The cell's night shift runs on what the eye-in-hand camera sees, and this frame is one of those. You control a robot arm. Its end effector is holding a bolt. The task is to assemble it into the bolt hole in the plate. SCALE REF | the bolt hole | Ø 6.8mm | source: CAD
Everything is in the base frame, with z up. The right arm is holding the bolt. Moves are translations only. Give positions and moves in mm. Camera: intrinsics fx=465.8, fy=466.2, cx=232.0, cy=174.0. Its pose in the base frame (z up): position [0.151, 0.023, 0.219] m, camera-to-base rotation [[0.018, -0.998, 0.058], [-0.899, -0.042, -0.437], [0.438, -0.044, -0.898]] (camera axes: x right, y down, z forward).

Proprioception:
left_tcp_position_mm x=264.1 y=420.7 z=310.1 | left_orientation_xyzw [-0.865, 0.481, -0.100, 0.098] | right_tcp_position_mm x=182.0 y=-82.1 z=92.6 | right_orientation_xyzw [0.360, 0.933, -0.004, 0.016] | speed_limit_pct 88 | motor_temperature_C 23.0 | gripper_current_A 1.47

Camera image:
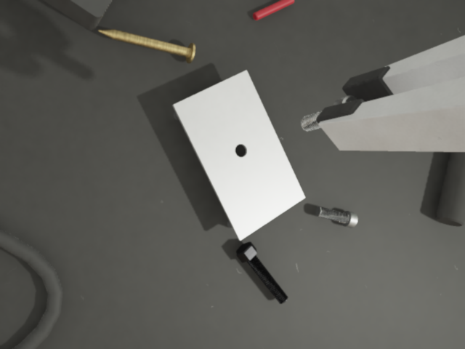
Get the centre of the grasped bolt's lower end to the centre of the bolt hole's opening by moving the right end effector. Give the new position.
x=177.0 y=-83.5 z=34.9

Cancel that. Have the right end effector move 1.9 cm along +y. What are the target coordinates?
x=182.0 y=-63.1 z=92.6
